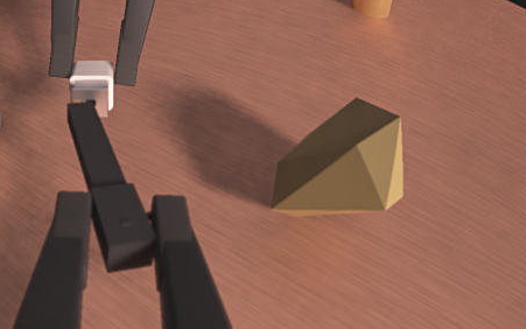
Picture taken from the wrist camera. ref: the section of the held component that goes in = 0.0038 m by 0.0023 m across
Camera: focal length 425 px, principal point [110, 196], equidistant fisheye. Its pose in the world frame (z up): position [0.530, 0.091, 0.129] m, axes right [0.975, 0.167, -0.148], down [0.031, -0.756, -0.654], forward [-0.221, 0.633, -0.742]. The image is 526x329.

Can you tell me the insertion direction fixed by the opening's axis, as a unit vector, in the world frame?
[-0.18, 0.97, -0.17]

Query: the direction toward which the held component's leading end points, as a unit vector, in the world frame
[-0.41, 0.91, -0.07]

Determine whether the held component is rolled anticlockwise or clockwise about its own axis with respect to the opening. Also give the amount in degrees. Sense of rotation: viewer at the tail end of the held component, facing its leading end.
Can't tell exactly from this view: somewhere between 26 degrees clockwise and 3 degrees anticlockwise. I'd look again from closer, or from another side.

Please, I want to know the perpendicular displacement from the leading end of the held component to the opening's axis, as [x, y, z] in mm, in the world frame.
[4.6, 0.5, -1.8]

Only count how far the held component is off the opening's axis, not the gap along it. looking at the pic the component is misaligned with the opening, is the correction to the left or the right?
to the right

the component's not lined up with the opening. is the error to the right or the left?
to the left

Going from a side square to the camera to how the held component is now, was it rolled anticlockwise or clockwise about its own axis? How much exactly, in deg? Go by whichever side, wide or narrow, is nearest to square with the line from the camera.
Can't tell exactly from this view: probably between 22 degrees clockwise and 7 degrees anticlockwise. A closer look or another angle would help.

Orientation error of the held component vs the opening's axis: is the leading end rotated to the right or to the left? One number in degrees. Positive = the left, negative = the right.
15

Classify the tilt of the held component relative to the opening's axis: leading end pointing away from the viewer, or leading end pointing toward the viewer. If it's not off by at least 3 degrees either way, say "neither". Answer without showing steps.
neither

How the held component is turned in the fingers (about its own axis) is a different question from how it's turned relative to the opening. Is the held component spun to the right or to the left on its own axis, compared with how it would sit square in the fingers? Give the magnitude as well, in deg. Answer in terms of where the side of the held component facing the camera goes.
Can't tell exactly from this view: probably between 23 degrees left and 5 degrees right. A closer look or another angle would help.

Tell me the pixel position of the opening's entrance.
[90, 103]

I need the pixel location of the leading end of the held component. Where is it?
[76, 100]

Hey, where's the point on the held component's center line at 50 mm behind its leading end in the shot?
[109, 194]

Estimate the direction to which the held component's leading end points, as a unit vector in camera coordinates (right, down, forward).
[-0.23, -0.66, 0.72]

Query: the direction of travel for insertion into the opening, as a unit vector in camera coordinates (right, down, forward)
[0.01, -0.62, 0.78]

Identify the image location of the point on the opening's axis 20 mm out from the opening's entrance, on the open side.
[86, 131]

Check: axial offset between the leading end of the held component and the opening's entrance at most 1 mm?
Yes

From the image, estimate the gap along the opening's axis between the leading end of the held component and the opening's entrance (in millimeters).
0.4 mm

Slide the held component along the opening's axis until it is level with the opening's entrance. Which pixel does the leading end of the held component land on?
[76, 100]
